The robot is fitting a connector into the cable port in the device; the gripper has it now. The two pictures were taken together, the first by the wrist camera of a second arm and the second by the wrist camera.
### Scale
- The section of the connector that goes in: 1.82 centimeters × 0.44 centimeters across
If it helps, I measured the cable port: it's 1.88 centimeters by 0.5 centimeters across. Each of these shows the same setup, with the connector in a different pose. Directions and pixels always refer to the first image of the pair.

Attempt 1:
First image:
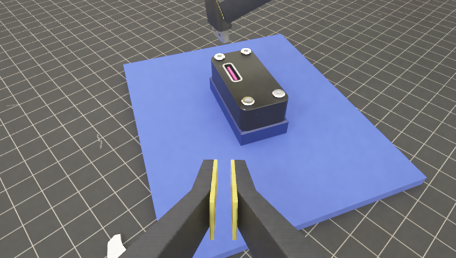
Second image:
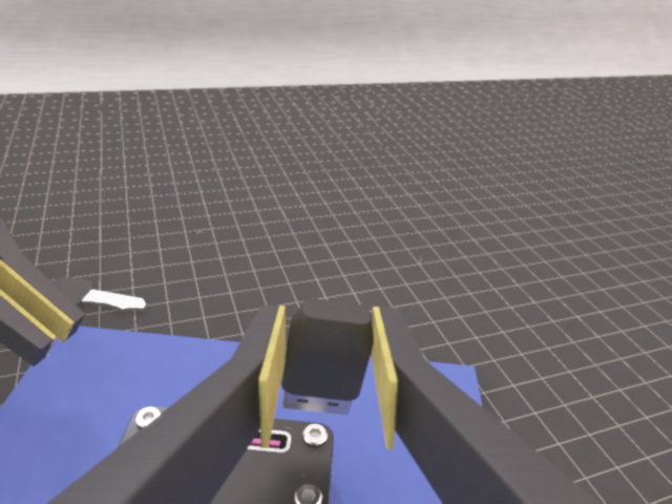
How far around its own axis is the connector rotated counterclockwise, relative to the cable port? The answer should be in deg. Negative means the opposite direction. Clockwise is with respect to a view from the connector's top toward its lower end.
4
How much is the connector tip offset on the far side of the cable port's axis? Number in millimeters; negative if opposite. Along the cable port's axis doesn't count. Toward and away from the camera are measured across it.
15.2
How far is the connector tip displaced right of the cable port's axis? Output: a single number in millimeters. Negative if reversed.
-6.7
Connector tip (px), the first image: [221, 37]
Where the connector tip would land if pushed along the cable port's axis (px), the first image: [221, 58]

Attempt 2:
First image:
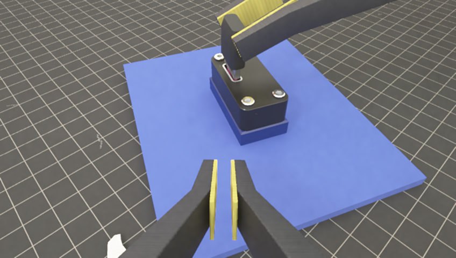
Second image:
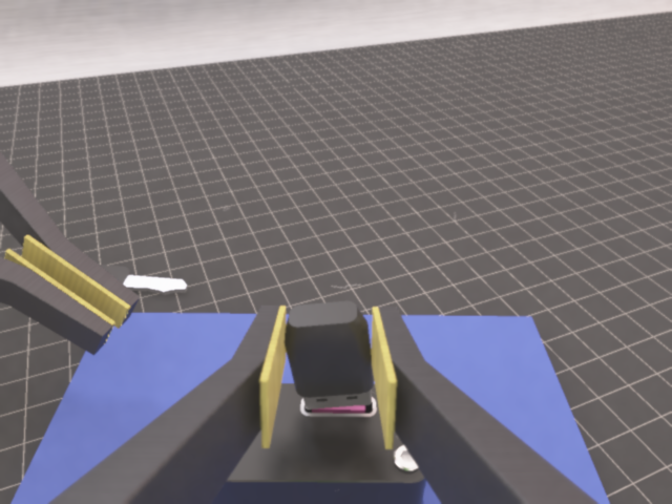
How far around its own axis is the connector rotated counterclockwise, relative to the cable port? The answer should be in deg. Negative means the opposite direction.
0
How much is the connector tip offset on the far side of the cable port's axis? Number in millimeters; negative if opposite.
0.0
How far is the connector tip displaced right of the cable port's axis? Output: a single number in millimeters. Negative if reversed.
0.0
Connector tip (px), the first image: [232, 69]
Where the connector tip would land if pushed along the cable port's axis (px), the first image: [232, 72]

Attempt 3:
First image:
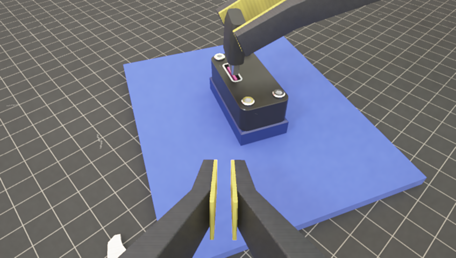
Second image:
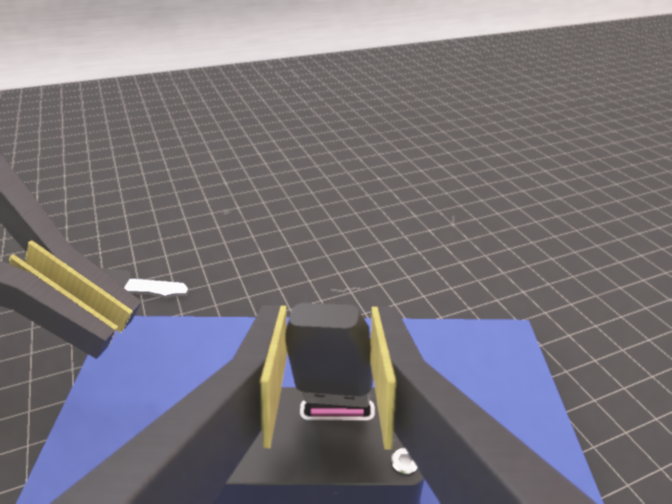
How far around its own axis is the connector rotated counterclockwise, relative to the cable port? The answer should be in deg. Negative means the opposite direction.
-9
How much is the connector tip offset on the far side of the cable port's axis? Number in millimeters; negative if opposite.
-0.2
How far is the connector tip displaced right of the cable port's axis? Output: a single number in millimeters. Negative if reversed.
0.1
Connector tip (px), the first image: [232, 65]
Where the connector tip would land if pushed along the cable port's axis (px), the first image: [232, 72]

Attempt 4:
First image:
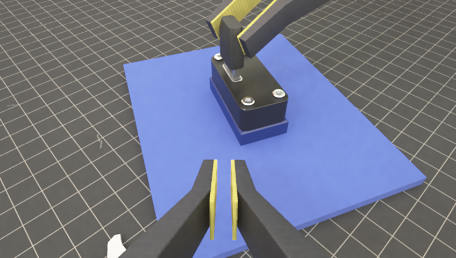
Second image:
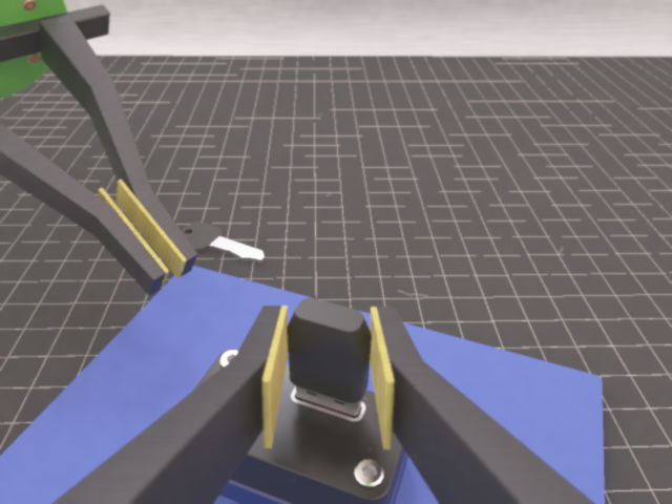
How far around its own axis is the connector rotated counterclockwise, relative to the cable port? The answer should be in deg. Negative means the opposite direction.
0
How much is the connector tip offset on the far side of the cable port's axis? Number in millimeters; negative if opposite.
-0.1
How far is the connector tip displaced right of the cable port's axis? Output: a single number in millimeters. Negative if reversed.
-0.3
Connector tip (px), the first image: [231, 71]
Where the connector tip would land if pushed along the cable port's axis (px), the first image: [231, 72]

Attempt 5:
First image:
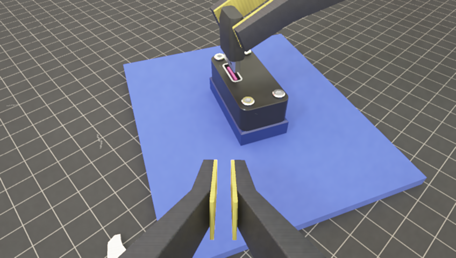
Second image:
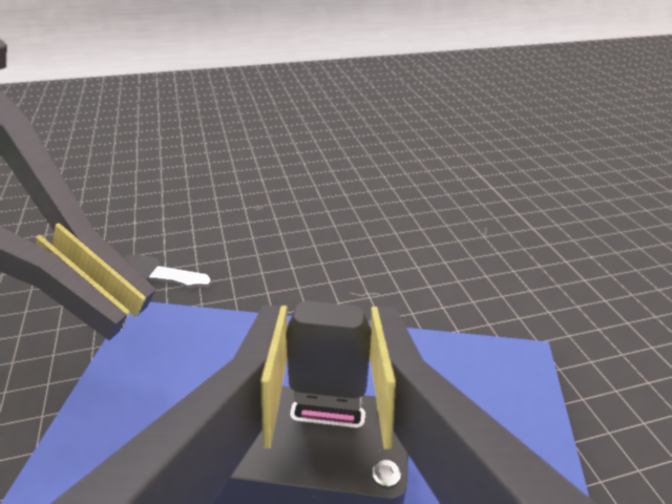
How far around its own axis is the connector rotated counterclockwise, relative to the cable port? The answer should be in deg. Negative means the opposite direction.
0
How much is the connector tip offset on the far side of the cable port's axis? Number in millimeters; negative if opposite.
0.0
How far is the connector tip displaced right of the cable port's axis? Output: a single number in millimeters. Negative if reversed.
-0.1
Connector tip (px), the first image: [232, 64]
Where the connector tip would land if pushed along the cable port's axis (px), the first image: [232, 72]

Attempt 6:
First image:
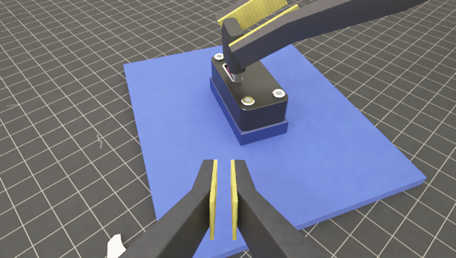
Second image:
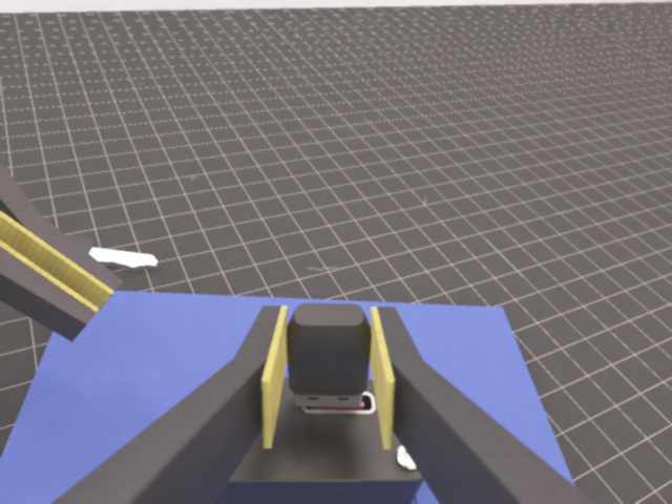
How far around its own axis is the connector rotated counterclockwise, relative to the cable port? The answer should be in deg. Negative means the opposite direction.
-4
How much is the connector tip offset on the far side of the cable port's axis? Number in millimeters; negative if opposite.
-2.8
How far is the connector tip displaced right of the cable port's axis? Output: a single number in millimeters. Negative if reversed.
1.4
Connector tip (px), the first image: [234, 72]
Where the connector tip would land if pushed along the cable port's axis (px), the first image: [234, 74]
